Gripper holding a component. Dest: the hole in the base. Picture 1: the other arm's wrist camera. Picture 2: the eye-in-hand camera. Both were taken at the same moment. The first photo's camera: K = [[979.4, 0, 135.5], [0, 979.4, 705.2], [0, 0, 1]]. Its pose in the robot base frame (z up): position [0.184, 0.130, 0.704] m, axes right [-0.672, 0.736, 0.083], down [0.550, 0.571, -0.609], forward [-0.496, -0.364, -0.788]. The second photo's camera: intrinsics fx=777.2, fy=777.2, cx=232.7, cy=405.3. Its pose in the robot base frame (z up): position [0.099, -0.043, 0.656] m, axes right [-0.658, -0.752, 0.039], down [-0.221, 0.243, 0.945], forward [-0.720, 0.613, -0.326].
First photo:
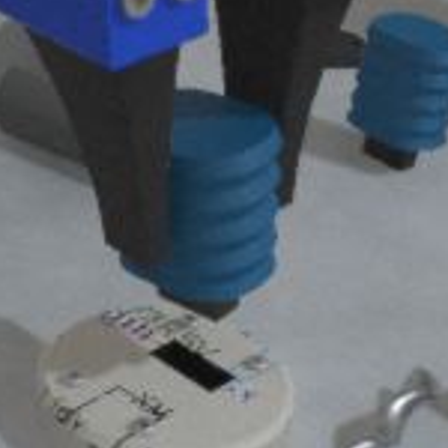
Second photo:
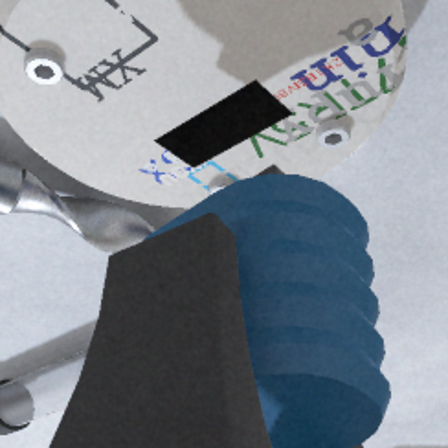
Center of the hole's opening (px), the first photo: (192, 365)
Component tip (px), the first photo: (197, 302)
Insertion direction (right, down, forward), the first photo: [-0.08, 0.61, 0.79]

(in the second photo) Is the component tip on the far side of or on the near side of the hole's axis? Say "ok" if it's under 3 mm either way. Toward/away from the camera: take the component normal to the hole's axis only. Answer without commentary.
ok
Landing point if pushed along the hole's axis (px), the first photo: (189, 358)
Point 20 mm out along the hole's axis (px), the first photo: (205, 278)

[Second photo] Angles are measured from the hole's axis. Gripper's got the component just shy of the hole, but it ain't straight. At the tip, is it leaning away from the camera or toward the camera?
Away

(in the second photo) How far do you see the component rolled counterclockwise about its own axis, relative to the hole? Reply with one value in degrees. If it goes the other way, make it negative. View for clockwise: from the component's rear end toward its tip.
1.9
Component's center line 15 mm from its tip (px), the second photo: (246, 292)

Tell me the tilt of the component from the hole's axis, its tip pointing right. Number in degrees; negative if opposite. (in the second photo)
0.5

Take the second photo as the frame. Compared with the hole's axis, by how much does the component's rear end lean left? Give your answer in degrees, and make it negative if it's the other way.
0.5
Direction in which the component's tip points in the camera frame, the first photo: [0.07, 0.59, 0.81]
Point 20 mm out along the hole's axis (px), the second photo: (227, 248)
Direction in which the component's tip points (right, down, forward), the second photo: [-0.03, -0.88, 0.47]

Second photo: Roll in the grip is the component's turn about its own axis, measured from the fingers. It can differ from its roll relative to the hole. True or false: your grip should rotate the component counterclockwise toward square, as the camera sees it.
False

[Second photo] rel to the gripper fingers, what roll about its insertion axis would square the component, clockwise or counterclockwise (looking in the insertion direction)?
clockwise
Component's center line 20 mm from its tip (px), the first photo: (195, 208)

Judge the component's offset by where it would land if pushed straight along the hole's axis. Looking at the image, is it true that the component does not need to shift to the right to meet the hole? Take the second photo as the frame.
Yes
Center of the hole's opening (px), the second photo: (222, 127)
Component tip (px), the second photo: (243, 204)
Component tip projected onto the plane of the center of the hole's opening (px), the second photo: (239, 125)
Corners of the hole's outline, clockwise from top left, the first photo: (147, 352), (175, 338), (237, 378), (210, 393)

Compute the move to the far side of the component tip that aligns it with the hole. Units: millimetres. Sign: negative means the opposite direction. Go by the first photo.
-2.3

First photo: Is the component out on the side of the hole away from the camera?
Yes
